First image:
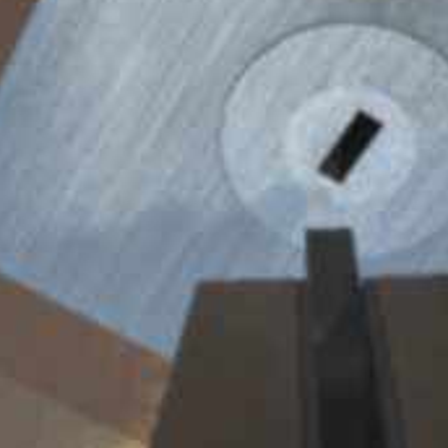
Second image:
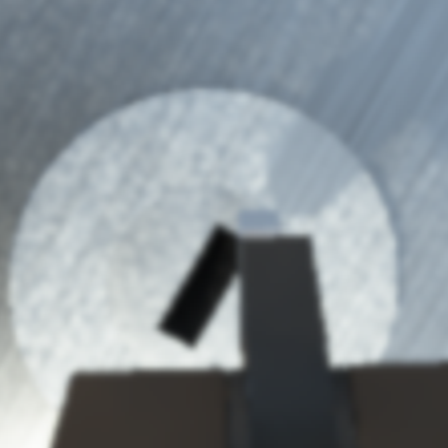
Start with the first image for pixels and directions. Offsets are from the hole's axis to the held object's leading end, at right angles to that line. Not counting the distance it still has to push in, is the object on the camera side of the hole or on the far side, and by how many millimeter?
On the far side, 5 mm.

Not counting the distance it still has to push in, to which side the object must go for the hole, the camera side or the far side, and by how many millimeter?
To the camera side, 5 mm.

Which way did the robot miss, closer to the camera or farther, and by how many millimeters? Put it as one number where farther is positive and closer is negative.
+5 mm

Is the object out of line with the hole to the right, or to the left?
left

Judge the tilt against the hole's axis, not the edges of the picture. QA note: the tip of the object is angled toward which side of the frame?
Left

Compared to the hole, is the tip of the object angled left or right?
Left.

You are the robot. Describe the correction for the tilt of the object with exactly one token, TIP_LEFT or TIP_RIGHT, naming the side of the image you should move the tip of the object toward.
TIP_RIGHT

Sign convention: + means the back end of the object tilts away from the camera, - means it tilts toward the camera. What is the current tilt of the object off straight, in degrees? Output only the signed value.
-11.1

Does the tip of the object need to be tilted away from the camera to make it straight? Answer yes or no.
no

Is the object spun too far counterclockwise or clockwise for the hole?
Counterclockwise

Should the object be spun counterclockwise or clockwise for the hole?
Clockwise

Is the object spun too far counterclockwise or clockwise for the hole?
Counterclockwise
